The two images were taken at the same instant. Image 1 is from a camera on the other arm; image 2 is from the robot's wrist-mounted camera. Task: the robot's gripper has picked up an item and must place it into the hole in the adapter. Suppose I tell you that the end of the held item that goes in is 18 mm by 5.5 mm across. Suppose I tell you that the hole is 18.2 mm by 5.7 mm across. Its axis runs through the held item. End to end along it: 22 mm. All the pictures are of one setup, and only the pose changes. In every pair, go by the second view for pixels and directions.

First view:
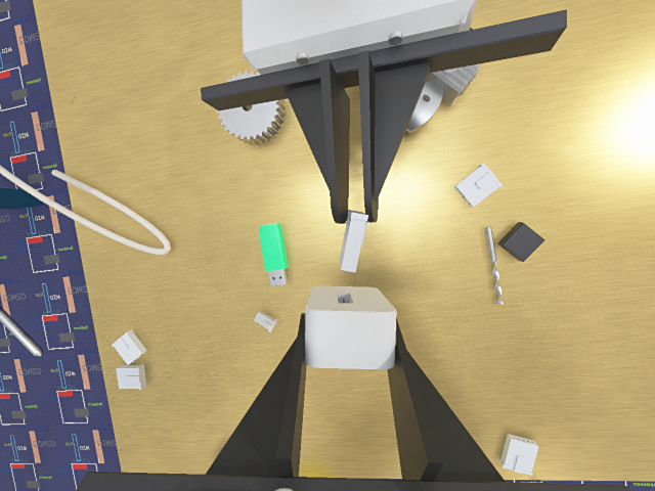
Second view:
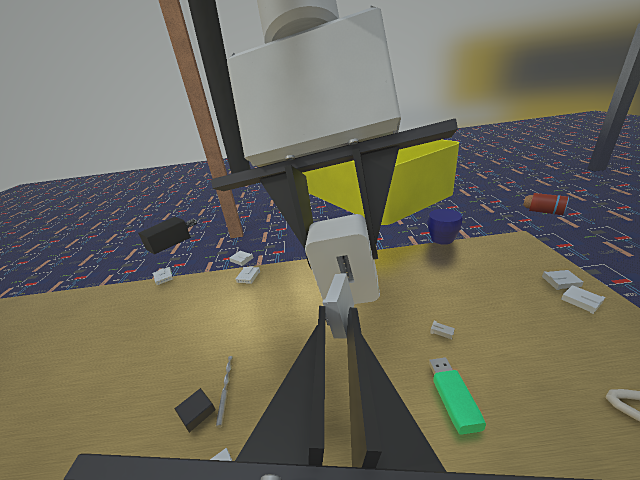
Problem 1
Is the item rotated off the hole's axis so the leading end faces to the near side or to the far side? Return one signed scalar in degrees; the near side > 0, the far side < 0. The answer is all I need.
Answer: -5.1
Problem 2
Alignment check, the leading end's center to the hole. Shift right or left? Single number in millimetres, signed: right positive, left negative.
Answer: 0.2
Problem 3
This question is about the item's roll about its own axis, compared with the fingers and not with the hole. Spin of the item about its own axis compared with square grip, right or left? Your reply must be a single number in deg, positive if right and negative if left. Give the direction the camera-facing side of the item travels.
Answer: -17.7
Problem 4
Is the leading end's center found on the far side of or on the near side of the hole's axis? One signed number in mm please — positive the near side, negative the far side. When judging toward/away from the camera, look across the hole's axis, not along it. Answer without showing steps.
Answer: -1.6
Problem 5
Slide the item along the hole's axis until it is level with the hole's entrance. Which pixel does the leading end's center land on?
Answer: [345, 272]
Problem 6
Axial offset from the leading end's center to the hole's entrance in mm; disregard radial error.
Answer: 12.6 mm

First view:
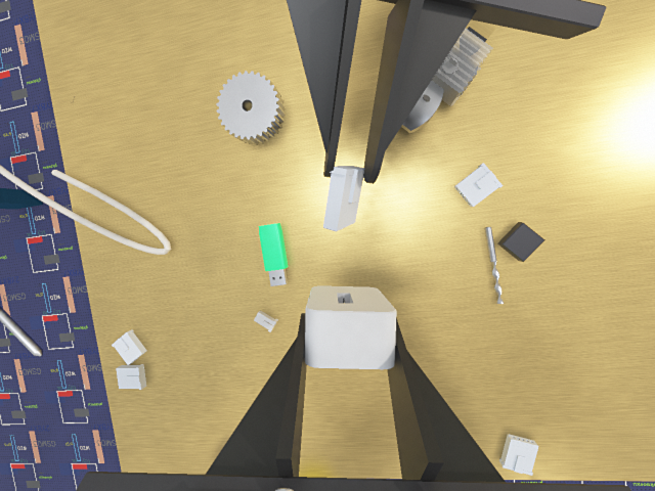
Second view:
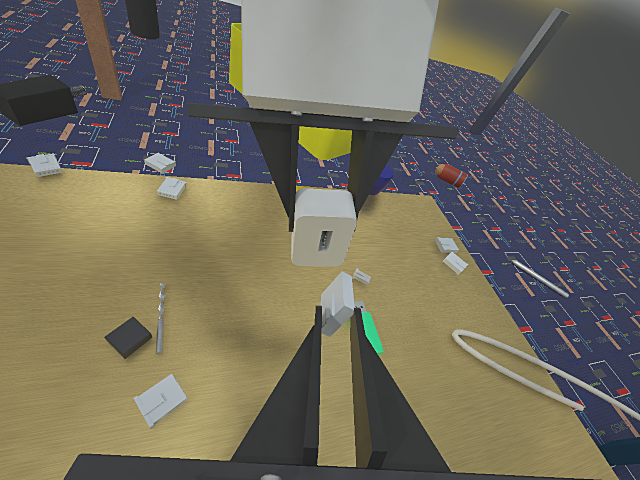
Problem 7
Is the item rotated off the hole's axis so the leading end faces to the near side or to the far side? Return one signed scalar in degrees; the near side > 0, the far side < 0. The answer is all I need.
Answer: -18.3
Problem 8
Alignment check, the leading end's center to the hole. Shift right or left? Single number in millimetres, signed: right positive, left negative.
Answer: -3.3
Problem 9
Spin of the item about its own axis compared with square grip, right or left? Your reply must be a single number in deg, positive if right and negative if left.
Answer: 29.8
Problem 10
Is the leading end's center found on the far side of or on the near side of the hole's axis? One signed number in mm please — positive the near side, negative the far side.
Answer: 2.5
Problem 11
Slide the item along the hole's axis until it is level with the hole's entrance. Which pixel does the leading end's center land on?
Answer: [330, 238]
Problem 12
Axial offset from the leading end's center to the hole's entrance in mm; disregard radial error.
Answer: 28.7 mm

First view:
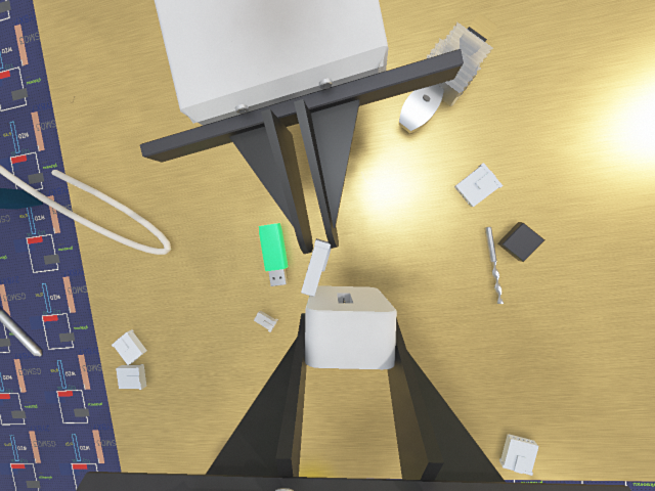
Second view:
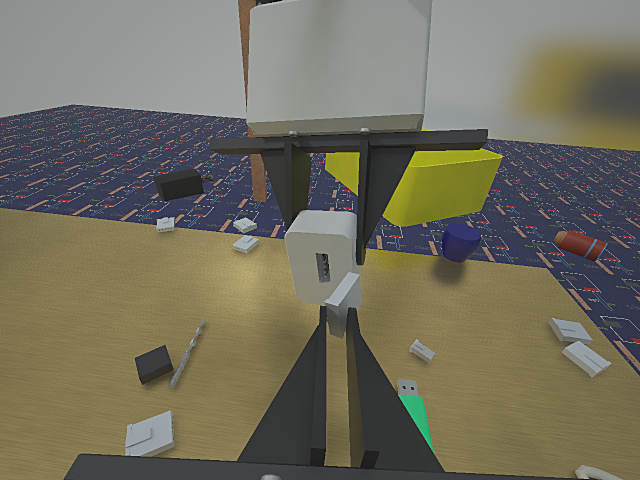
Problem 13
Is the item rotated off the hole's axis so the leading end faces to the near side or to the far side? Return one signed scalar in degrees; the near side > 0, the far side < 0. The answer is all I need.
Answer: 4.1
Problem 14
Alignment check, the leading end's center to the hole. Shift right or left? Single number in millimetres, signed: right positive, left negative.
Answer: -17.1
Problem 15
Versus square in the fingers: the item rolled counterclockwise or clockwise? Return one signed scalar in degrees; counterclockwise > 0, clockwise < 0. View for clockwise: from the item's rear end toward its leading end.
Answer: 11.4
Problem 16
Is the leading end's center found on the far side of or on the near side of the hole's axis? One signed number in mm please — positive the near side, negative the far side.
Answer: -4.0
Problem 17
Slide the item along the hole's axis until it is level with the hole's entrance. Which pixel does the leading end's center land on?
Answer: [356, 286]
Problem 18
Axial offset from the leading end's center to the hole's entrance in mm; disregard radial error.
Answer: 0.9 mm

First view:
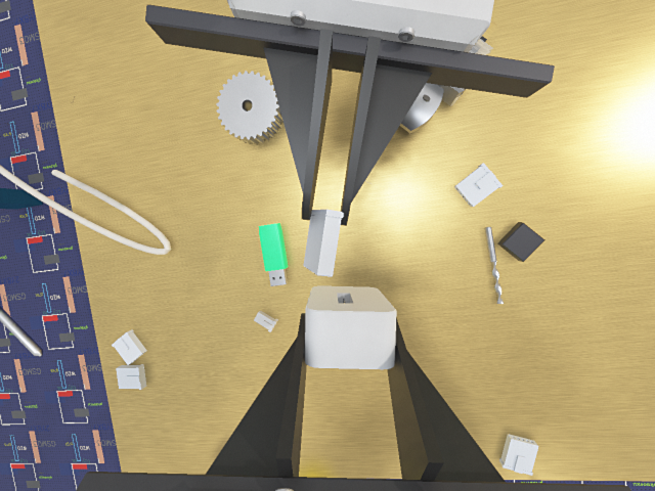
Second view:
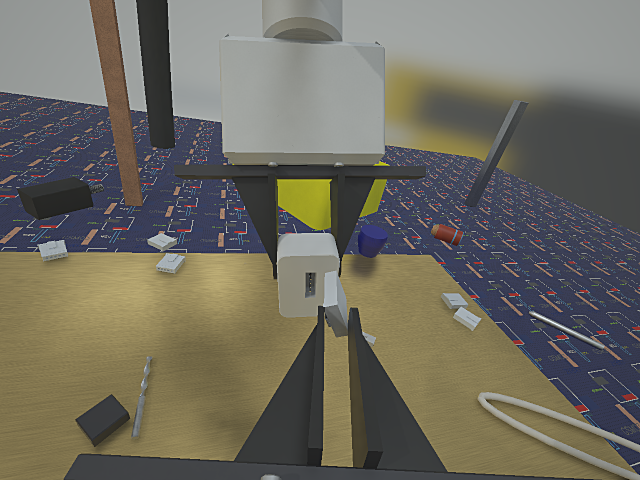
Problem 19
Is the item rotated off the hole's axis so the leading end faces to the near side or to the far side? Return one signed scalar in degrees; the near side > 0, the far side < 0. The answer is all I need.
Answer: -1.7
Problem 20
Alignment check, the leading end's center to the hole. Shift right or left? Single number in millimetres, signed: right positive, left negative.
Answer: -12.5
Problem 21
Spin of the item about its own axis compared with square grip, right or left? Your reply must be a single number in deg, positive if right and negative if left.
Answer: -19.7
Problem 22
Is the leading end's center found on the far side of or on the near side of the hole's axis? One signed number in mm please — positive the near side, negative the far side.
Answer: 9.1
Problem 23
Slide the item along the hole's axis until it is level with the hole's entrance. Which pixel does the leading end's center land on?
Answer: [332, 269]
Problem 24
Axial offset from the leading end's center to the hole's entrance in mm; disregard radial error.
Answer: 11.8 mm
